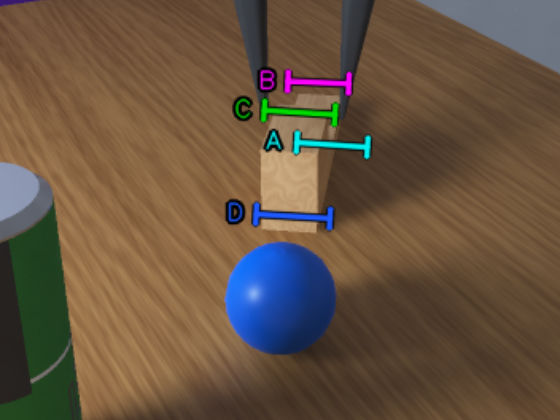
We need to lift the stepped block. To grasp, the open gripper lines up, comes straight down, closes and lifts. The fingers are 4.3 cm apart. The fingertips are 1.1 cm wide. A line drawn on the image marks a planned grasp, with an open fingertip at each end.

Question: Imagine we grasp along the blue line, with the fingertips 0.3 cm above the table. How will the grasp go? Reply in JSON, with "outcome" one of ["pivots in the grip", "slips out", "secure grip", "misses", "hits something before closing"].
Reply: {"outcome": "secure grip"}
